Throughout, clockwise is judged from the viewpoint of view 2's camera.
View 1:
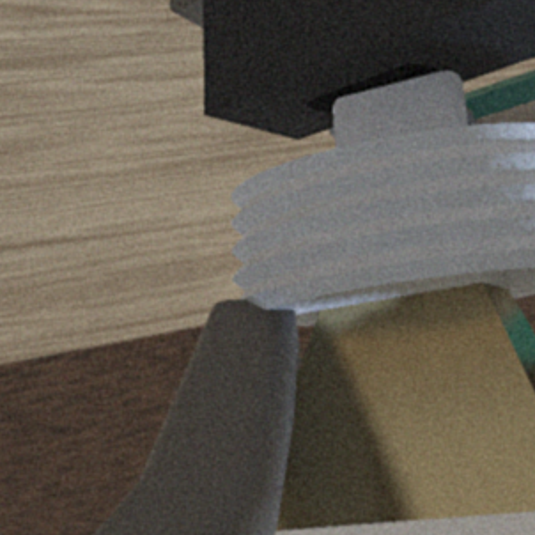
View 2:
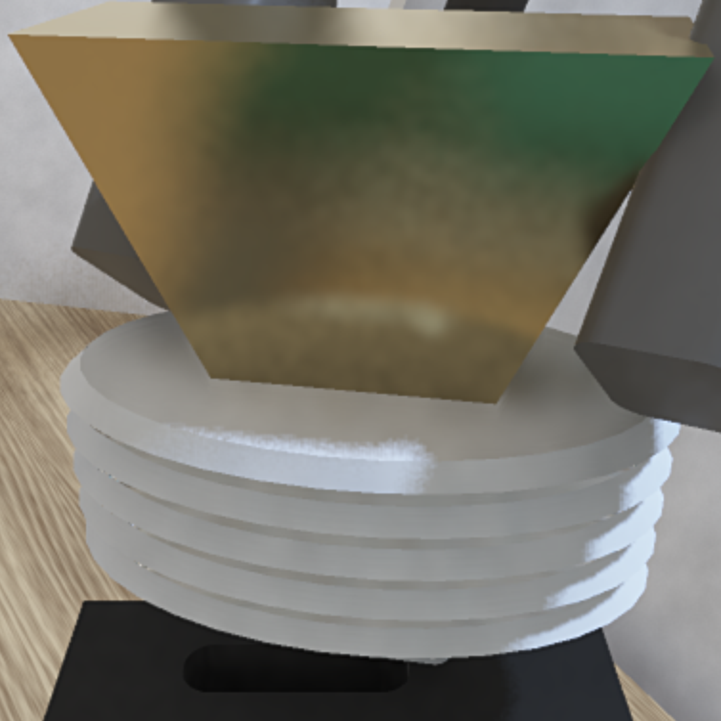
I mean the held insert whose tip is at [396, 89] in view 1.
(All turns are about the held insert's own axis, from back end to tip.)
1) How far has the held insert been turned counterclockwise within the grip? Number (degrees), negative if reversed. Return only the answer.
25

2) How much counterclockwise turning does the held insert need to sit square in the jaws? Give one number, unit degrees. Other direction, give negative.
-25
